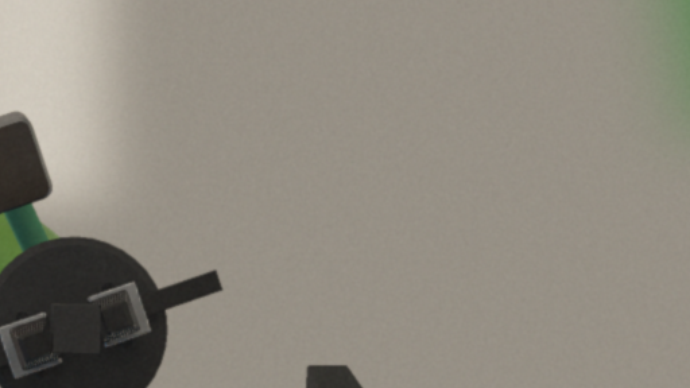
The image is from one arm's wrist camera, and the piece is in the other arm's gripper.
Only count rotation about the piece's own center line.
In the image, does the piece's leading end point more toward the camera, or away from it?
toward

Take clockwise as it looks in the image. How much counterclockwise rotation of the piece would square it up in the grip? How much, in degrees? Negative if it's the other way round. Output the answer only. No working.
20

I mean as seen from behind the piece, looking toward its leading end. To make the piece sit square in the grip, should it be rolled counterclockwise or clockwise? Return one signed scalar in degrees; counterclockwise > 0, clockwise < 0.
-20
